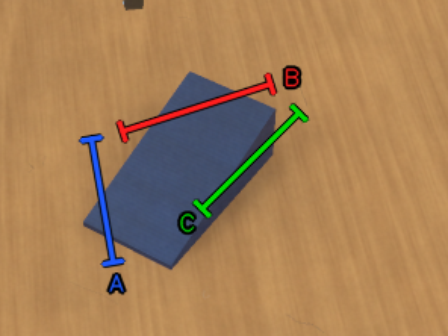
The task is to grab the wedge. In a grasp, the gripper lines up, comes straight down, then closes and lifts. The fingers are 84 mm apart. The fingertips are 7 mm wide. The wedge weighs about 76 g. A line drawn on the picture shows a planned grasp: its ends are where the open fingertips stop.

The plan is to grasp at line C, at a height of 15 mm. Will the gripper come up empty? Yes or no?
Yes
